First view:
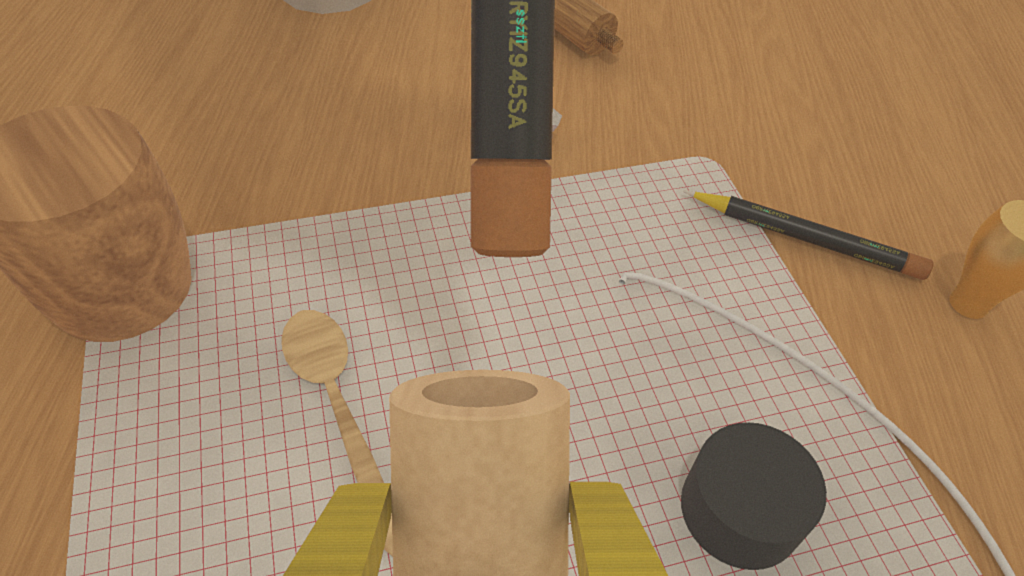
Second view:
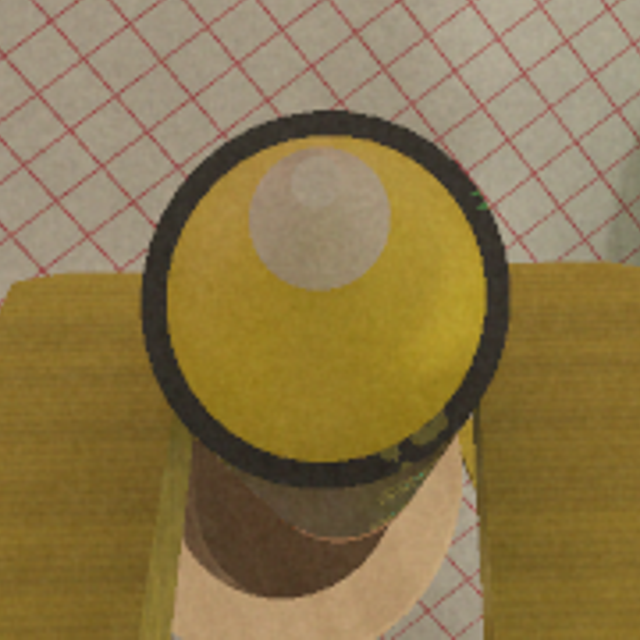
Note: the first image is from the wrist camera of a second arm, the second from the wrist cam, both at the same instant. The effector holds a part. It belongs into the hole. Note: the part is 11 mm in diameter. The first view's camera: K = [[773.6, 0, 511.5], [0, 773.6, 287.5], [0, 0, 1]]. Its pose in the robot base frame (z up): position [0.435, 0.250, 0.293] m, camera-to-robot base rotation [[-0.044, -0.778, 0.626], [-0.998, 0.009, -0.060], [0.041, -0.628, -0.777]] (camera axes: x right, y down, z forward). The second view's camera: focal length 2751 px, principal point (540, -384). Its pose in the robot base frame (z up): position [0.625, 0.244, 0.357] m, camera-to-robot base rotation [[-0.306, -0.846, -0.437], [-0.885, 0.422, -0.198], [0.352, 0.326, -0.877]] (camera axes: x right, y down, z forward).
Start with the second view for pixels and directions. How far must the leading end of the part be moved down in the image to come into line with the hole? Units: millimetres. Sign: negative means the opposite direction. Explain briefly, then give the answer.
Leading end at (340, 453), hole at (283, 477)
Gap along the axis ≈ 19.7 mm
Pushed straight in, it lands at (346, 468)
Its miss has a component of 8.5 px up in the image
Scale that way ≈ 14.6 px/mm
Offset = 8.5 / 14.6 = 0.6 mm
Final answer: 0.6
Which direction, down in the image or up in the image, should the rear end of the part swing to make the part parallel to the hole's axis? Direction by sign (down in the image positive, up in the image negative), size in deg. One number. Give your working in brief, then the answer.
Leading end at (340, 453)
50 mm back along its center line: (336, 406)
If it were straight, that would be at (317, 393)
The difference has a component of 12.5 px down in the image
At about 21.64 px/mm, that's 12.5 / 21.64 = 0.6 mm
Its rear end leans asin(0.6 / 50) = 1° that way, so its leading end points up in the image
Final answer: -1
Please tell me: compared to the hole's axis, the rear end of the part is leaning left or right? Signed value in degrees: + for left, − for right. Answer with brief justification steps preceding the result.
Leading end at (340, 453)
50 mm back along its center line: (336, 406)
If it were straight, that would be at (317, 393)
The difference has a component of 19.2 px right
At about 20.9 px/mm, that's 19.2 / 20.9 = 0.9 mm
Its rear end leans asin(0.9 / 50) = 1° that way, so its leading end points left
Final answer: -1
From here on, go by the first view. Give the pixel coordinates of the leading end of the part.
(510, 253)
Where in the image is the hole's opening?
(480, 390)
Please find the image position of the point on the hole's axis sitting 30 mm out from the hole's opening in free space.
(478, 178)
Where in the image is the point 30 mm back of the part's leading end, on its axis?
(512, 26)
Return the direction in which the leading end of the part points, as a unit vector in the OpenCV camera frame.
[-0.01, 0.99, 0.15]
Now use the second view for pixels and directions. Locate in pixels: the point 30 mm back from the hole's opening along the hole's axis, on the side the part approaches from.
(263, 453)
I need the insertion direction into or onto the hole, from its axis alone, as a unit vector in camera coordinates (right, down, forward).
[-0.05, 0.34, 0.94]
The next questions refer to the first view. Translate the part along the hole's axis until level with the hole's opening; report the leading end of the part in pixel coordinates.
(510, 393)
